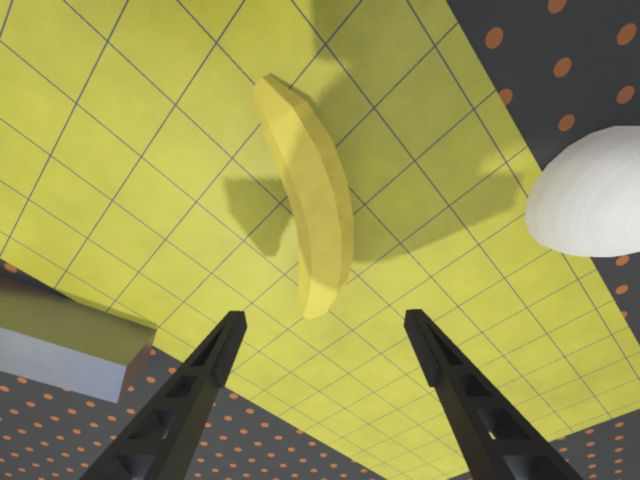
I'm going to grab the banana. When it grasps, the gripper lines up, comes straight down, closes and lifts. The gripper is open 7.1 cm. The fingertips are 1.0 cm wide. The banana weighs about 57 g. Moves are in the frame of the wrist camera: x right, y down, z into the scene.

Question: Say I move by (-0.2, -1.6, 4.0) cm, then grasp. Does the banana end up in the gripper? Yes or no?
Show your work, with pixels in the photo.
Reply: Open fingertips: (264, 271) and (378, 270)
Their height above the table: 0.4 cm
Way in: clear.
The fingers overlap it by 2.2 cm from their tips.
Width at the pads: 2.9 cm
Once gripped, the pads press on it about 5° from head-on.
Weight: about 57 g
Center of mass: (316, 223), 3.4 cm horizontally from the middle of where it's gripped
The pads can hold that.
Answer: Yes

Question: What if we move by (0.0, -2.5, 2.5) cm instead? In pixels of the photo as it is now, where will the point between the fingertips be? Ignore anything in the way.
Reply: (323, 257)
